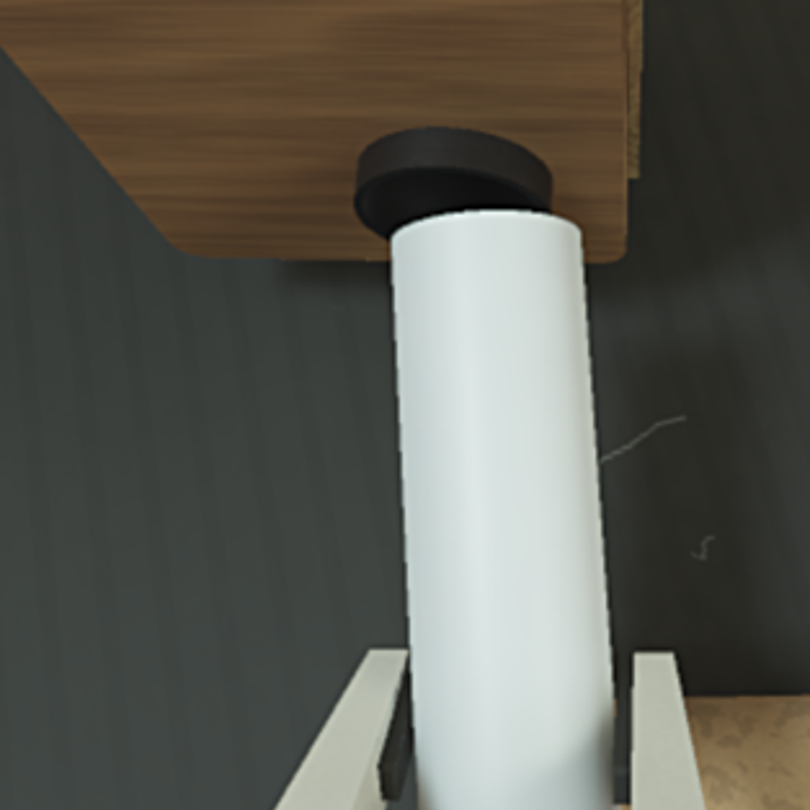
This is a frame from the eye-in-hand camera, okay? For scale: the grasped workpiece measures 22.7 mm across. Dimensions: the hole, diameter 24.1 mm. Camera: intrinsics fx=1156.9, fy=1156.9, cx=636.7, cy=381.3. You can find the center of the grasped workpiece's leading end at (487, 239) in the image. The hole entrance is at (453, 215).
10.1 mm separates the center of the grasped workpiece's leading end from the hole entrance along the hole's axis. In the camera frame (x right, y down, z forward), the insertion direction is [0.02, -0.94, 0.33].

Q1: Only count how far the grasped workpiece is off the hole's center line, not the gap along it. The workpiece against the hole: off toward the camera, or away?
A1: toward the camera

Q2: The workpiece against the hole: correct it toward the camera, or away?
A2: away

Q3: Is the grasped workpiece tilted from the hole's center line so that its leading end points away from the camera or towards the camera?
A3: Towards

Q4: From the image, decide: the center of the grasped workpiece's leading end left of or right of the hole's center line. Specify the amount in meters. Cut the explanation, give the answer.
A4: Right, 0.0045 m

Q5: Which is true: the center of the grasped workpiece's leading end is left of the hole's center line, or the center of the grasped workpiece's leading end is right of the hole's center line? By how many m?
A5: Right, 0.0045 m

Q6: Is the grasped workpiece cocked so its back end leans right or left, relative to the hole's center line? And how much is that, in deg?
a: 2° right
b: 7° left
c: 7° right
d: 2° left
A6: c

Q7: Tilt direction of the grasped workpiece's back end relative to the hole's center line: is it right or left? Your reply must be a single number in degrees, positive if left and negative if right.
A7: -7
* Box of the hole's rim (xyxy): [363, 171, 541, 253]
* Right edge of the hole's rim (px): (541, 223)
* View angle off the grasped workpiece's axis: 74°
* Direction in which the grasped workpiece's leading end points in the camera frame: [-0.08, -0.99, 0.15]
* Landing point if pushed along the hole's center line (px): (491, 167)
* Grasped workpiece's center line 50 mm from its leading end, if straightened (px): (459, 658)
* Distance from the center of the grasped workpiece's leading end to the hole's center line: 0.0148 m
